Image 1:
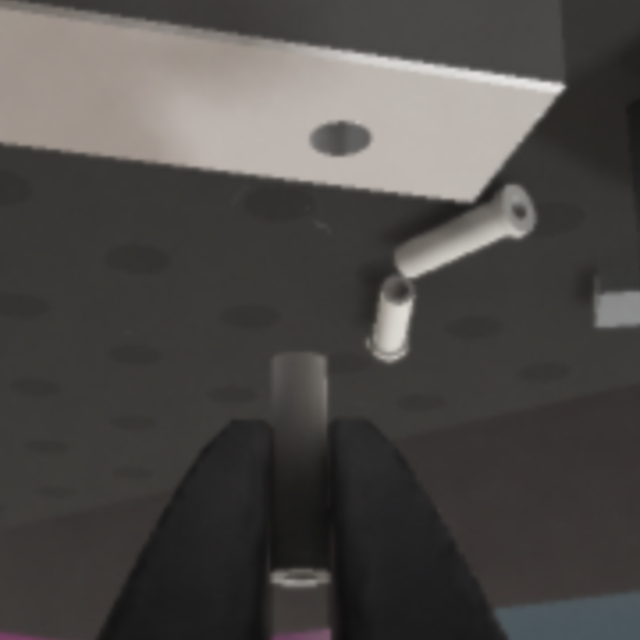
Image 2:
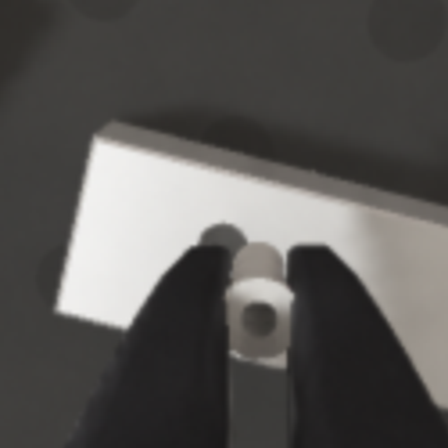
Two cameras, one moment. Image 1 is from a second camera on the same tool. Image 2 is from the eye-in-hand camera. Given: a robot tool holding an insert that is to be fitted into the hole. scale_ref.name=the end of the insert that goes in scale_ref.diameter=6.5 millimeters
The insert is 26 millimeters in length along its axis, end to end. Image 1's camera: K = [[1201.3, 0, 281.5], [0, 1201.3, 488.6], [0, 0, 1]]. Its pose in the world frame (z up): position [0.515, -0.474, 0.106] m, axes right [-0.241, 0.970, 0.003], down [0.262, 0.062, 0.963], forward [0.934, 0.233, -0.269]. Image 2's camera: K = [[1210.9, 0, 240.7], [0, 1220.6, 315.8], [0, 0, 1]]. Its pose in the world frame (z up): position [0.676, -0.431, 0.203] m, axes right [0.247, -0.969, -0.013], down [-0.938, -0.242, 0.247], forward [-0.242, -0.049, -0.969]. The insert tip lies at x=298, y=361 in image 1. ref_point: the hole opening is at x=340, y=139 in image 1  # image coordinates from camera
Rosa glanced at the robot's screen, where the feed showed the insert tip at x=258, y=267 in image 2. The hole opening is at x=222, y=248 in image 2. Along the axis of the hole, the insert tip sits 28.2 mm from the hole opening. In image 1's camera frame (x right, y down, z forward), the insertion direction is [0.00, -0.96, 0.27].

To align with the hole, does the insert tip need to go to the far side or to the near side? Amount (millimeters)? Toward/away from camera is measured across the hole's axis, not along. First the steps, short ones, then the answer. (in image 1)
Tip at x=298, y=361, hole at x=340, y=139
Gap along the axis ≈ 28.2 mm
Pushed straight in, it lands at x=297, y=153
Its miss has a component of 13.3 px to the far side
Scale that way ≈ 4.34 px/mm
Offset = 13.3 / 4.34 = 3.1 mm
So: Near side, 3.1 mm
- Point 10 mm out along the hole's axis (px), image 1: x=341, y=212
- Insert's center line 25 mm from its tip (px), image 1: x=300, y=565
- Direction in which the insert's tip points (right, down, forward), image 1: [0.00, -0.96, 0.27]
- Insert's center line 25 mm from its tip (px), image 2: x=259, y=316
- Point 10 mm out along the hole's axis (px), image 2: x=221, y=262
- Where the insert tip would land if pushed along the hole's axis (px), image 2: x=258, y=227
